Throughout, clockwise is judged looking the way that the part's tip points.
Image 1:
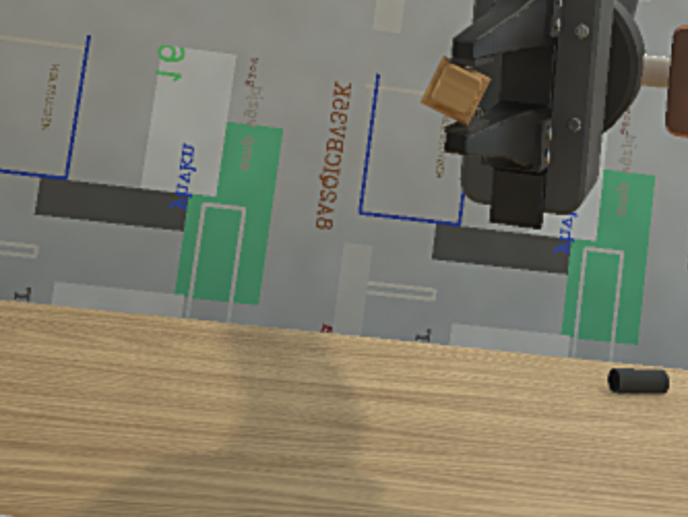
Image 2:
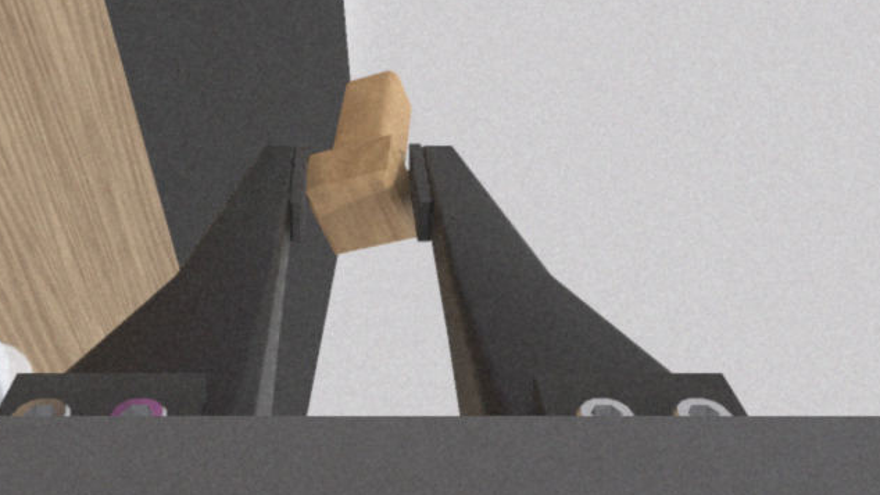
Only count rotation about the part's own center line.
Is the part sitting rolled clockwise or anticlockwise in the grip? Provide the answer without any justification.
Anticlockwise
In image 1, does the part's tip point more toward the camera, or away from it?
Toward
